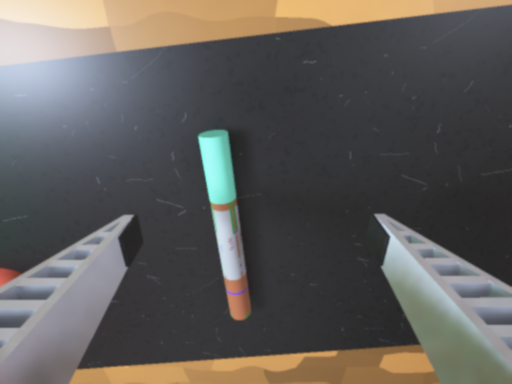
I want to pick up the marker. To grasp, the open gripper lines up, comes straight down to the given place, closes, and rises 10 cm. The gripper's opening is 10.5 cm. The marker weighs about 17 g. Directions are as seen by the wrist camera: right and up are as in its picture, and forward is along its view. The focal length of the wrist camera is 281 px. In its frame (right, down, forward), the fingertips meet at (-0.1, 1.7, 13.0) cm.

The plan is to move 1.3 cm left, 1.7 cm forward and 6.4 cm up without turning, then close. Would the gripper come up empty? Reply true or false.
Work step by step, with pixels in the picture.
Open fingertips: (128, 102) and (329, 102)
Their height above the table: 0.8 cm
Way in: clear.
Between the pads: nothing. They close 0.8 cm to the side of it.
Answer: true

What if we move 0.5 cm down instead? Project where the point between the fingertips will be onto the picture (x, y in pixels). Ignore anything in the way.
(254, 239)

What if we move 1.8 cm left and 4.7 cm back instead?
(191, 248)

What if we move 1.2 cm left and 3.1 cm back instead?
(220, 240)

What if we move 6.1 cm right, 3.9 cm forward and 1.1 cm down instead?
(356, 237)

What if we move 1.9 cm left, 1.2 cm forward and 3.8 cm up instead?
(216, 150)

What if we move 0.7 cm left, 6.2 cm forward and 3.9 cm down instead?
(245, 273)

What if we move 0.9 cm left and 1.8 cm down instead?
(234, 268)

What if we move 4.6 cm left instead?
(154, 228)
